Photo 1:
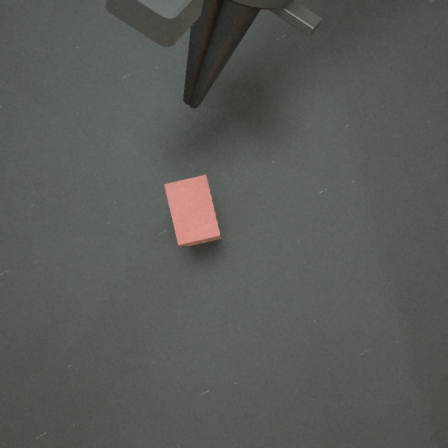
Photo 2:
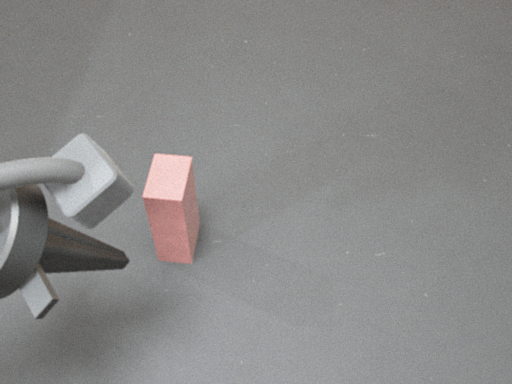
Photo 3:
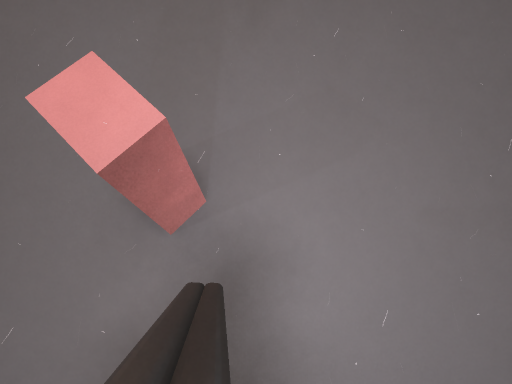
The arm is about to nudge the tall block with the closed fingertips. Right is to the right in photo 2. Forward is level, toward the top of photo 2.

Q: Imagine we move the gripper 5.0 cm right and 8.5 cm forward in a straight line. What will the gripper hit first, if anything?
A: The tall block
